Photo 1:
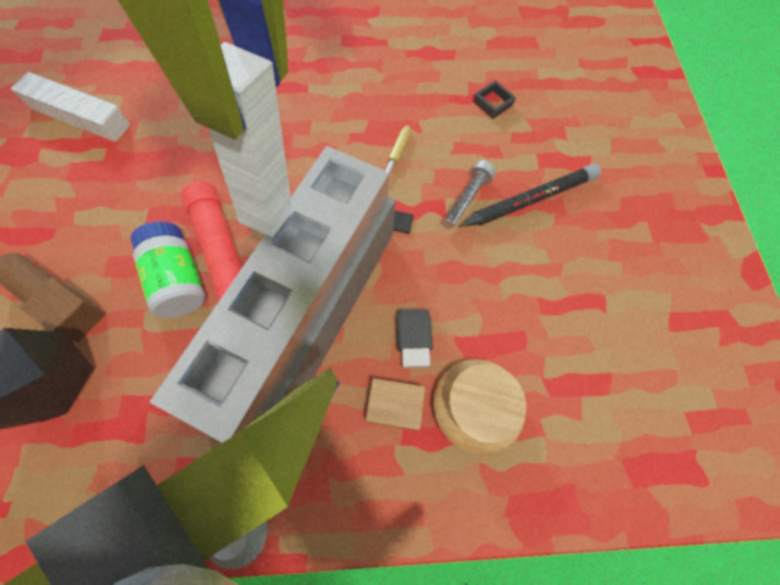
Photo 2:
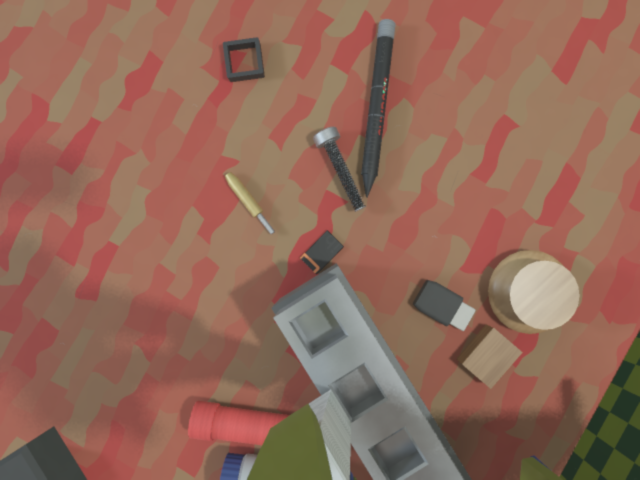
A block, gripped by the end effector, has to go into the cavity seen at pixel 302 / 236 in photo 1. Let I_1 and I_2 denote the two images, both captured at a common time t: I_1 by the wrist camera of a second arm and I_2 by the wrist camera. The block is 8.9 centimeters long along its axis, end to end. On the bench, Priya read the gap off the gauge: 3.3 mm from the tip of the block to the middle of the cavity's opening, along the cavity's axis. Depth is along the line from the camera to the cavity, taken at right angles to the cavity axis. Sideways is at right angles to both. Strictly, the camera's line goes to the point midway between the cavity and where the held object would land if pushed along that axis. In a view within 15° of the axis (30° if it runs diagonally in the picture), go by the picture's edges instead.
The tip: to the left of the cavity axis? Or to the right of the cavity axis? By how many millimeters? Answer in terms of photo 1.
14.1 mm left
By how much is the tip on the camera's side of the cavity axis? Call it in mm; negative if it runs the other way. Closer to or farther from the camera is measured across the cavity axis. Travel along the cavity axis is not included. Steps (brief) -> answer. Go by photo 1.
Photo 1: tip at (266, 218), cavity at (302, 236)
Photo 2: tip at (325, 415), cavity at (358, 392)
Let g be the gap along the axis, d the offset away from photo 1's camera, and s the offset to the right in photo 1
s ≈ -14.1 mm
In photo 1 it looks 15.4 mm out along the axis: 0.5 g + 0.86 d + 0.05 s = 15.4
In photo 2 it looks -20.5 mm across the axis (right is positive): -0.94 d + 0.33 s = -20.5
Solving: g = 3.2 mm, d = 16.9 mm
Answer: -16.9
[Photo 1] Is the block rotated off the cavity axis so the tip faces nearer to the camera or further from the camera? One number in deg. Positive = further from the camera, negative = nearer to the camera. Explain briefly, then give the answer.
If it were straight, the block would be seen about 34° from end-on
It's seen about 39° from end-on
Its rear end leans 39 - 34 = 5° further from the camera, so its tip points nearer to the camera
Answer: -5
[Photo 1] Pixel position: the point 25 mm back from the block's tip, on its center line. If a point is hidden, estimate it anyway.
(259, 186)
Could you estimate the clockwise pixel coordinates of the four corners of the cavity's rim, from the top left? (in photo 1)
(295, 213), (329, 228), (309, 260), (274, 244)
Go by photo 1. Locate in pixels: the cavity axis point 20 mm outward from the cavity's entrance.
(295, 217)
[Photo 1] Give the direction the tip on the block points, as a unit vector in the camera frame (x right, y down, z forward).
[-0.12, 0.47, 0.88]
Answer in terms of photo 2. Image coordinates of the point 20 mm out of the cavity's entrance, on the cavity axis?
(360, 405)
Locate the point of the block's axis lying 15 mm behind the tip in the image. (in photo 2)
(323, 422)
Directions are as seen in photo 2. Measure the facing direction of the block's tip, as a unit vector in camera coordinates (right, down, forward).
[0.08, 0.16, 0.98]
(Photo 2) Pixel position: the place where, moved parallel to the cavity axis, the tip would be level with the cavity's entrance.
(325, 413)
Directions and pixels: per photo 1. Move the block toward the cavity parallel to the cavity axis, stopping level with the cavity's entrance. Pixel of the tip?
(267, 221)
